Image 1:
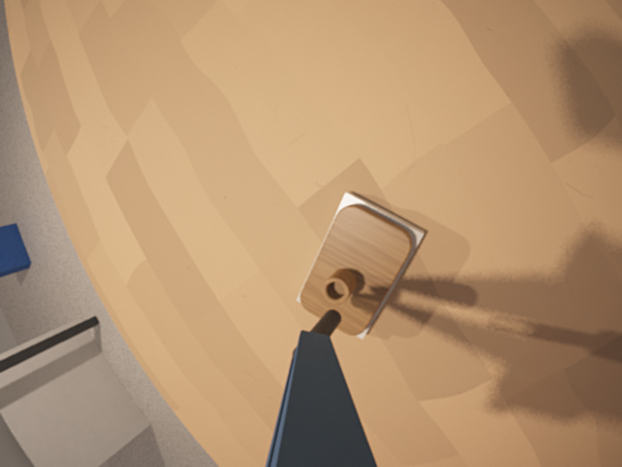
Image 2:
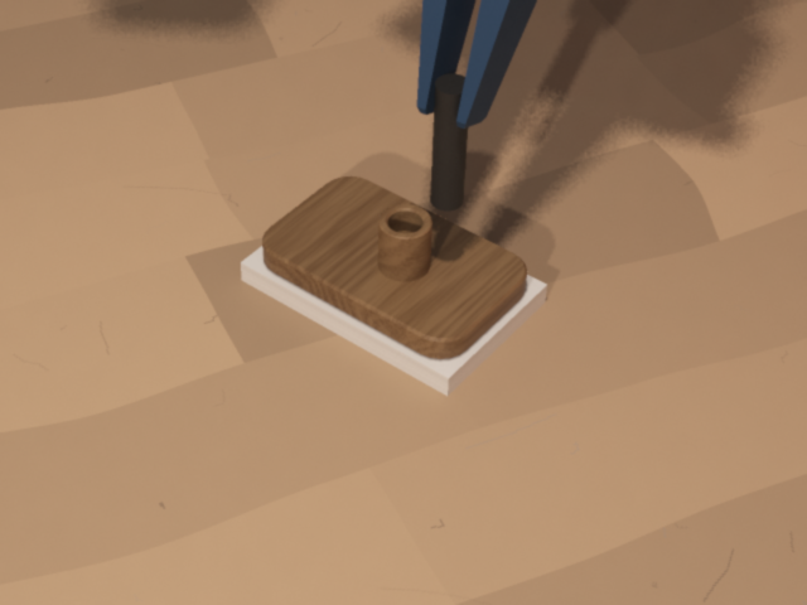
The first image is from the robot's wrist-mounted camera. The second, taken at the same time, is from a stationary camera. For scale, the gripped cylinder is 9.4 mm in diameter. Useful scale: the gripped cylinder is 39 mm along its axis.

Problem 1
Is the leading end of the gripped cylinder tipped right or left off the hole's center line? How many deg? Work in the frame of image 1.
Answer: Right, 1 degree

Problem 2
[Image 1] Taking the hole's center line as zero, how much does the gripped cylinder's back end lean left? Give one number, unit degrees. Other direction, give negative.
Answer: 1

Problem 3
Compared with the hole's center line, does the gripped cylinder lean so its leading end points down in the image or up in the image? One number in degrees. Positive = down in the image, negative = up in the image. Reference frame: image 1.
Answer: 0

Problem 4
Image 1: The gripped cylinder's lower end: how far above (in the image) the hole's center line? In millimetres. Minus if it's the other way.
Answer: -11

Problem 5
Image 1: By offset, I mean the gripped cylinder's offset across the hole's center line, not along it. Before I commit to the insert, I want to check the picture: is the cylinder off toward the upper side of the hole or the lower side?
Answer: It's off toward the lower side in the picture.

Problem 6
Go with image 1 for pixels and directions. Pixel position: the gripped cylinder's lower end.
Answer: (333,317)

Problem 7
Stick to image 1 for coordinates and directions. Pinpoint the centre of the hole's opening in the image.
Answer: (335,291)

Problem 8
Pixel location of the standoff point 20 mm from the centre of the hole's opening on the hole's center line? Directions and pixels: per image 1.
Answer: (322,306)

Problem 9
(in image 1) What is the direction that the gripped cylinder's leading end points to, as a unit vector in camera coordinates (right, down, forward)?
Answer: [0.38, -0.21, 0.90]

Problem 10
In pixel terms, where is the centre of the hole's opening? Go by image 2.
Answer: (405,220)

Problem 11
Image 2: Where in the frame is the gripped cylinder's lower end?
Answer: (446,200)

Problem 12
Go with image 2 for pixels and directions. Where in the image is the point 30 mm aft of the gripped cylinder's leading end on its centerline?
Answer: (451,113)

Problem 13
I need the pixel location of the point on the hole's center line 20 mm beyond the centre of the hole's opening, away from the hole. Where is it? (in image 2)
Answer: (406,164)

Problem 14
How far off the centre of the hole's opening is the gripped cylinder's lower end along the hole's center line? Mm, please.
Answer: 8 mm

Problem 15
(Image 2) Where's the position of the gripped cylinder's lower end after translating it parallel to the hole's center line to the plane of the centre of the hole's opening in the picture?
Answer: (445,223)

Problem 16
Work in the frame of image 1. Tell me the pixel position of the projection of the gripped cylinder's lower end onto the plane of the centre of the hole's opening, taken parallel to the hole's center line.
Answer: (337,311)

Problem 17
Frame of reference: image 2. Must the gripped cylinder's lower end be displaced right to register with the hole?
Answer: No

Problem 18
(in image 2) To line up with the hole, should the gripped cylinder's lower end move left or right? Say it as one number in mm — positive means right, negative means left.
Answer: -11
